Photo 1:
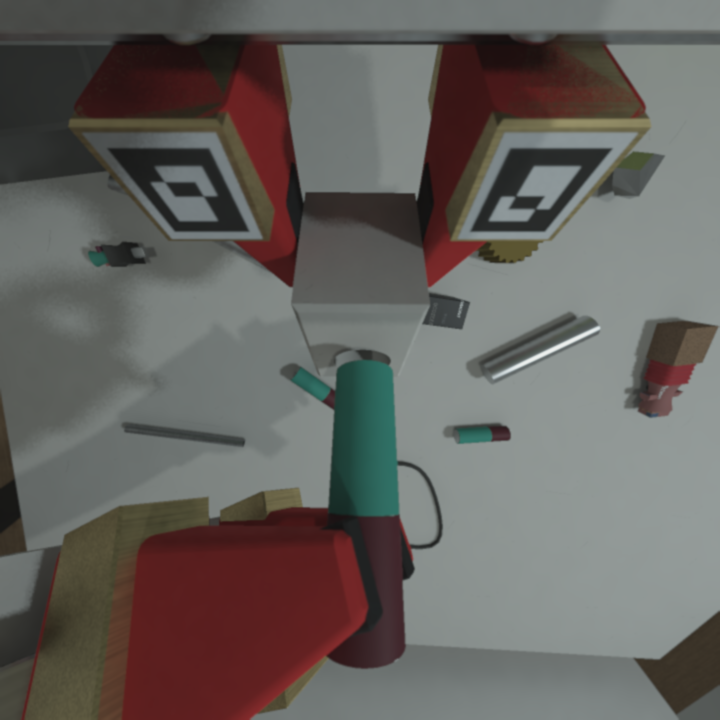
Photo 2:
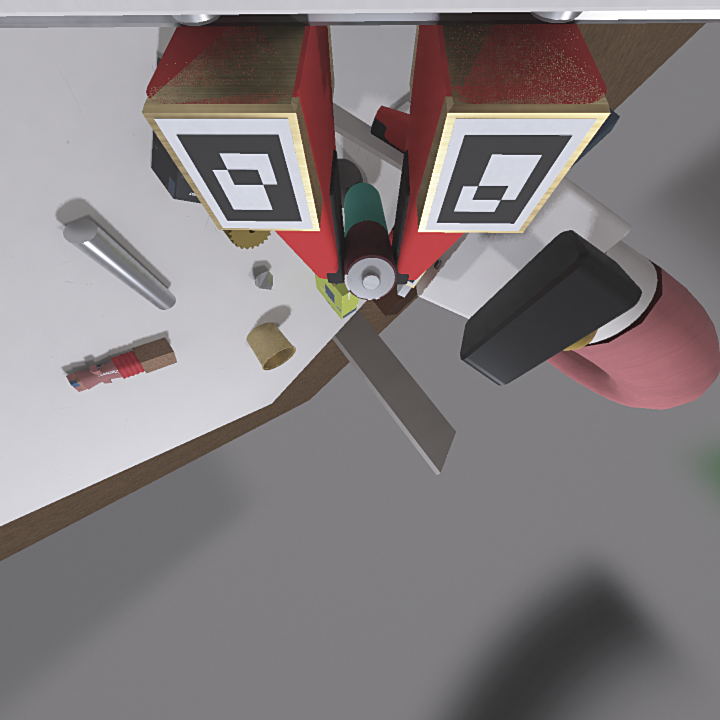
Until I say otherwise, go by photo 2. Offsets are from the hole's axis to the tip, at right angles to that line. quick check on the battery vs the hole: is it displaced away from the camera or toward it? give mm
away from the camera, 3.4 mm
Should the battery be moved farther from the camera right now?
No
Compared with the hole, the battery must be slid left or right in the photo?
Left
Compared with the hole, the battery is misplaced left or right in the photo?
Right
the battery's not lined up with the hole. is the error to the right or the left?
to the right
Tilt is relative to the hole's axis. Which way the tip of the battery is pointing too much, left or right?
It points too much to the left.
